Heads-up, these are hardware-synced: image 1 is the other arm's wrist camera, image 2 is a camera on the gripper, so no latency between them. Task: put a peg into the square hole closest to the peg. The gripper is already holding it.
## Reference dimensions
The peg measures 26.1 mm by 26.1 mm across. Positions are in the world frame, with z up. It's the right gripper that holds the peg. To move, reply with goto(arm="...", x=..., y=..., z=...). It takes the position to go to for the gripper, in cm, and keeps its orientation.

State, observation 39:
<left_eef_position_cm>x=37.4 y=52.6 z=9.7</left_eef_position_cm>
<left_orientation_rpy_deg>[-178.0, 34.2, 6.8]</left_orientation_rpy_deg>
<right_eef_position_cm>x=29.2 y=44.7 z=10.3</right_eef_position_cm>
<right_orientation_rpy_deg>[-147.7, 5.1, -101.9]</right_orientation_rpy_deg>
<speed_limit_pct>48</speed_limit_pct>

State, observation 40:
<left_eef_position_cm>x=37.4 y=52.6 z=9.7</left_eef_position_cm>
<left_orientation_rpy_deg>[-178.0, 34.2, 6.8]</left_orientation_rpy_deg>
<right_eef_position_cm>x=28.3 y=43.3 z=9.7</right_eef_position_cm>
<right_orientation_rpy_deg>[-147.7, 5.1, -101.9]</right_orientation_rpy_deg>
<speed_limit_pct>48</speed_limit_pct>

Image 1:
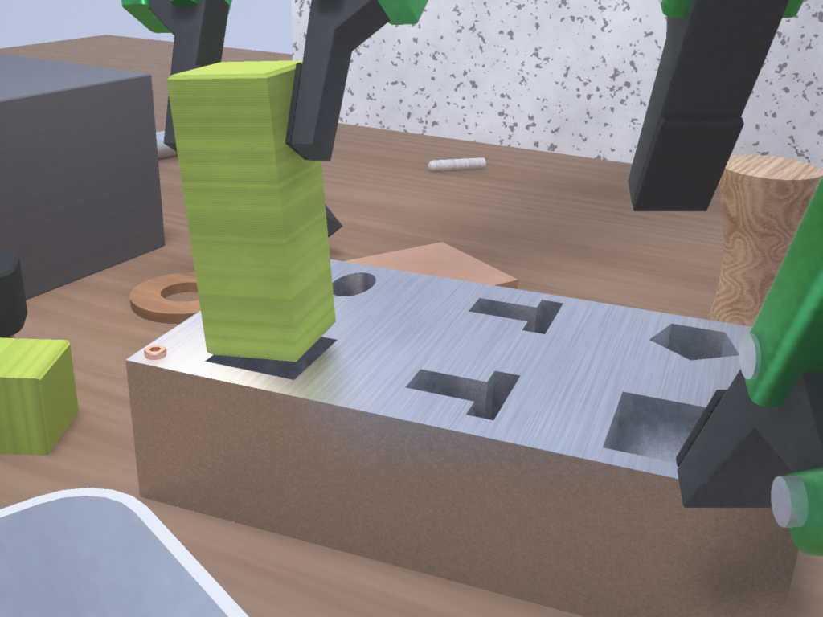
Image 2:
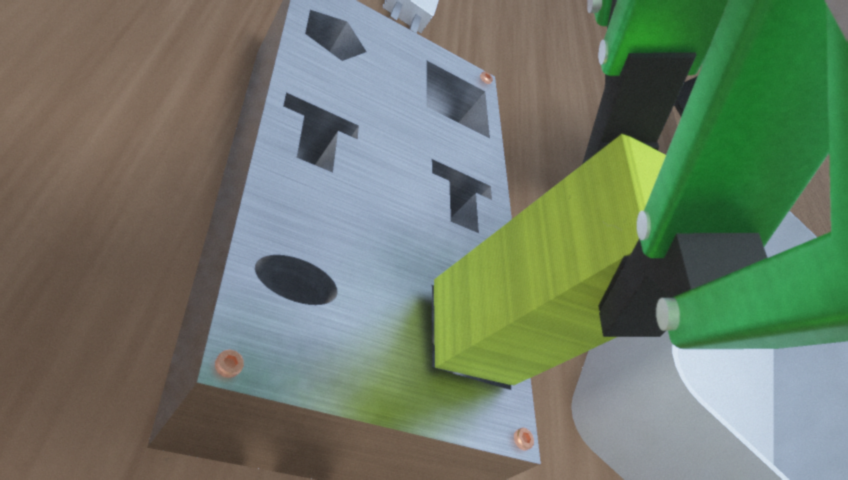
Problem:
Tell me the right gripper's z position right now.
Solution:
9.7
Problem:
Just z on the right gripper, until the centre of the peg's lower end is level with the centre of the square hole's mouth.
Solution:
goto(arm="right", x=28.3, y=43.3, z=9.5)
